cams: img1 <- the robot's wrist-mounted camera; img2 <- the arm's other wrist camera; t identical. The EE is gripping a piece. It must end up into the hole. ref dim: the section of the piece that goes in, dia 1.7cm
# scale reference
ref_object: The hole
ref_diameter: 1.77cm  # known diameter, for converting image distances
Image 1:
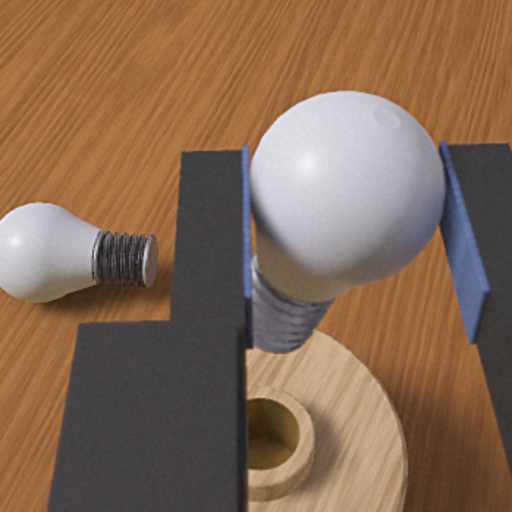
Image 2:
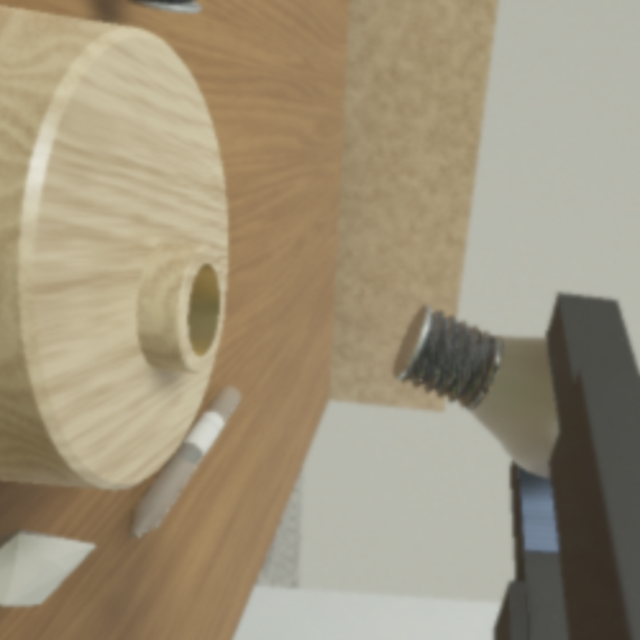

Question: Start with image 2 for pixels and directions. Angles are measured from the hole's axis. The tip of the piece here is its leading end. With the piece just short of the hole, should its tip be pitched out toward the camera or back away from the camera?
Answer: Back away from the camera
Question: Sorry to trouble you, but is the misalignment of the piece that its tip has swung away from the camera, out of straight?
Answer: No
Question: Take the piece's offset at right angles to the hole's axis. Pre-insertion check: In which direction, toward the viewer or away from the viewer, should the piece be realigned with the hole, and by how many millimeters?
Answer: Toward the viewer, 2.2 mm
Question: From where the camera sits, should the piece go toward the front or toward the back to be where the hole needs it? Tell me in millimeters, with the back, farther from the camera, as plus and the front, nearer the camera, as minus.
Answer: -2.2 mm
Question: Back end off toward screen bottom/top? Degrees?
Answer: Toward screen bottom, 17°
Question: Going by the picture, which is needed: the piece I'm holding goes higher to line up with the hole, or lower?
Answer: higher
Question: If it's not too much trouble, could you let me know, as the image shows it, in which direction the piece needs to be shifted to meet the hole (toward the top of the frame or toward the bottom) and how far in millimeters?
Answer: Toward the top of the frame, 1.3 mm
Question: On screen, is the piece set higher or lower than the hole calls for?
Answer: lower
